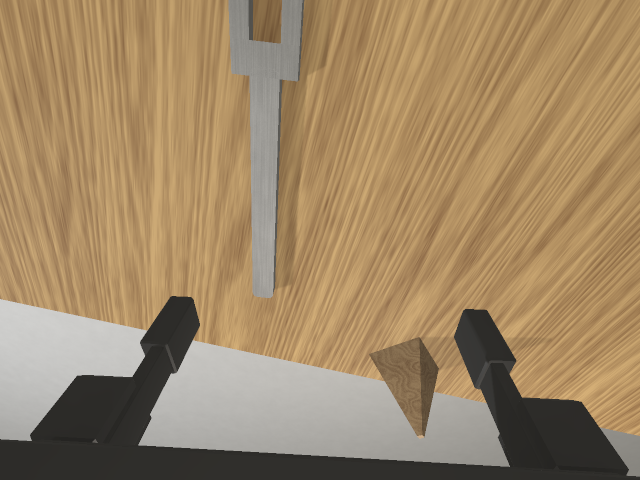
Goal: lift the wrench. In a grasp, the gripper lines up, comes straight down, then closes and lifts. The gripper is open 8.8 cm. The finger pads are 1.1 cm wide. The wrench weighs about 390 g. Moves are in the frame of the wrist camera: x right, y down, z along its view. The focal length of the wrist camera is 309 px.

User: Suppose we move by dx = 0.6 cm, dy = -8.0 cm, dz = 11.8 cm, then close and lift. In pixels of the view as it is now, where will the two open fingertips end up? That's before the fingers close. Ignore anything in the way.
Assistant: (270, 162) and (393, 166)

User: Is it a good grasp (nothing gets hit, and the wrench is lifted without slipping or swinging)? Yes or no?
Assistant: No
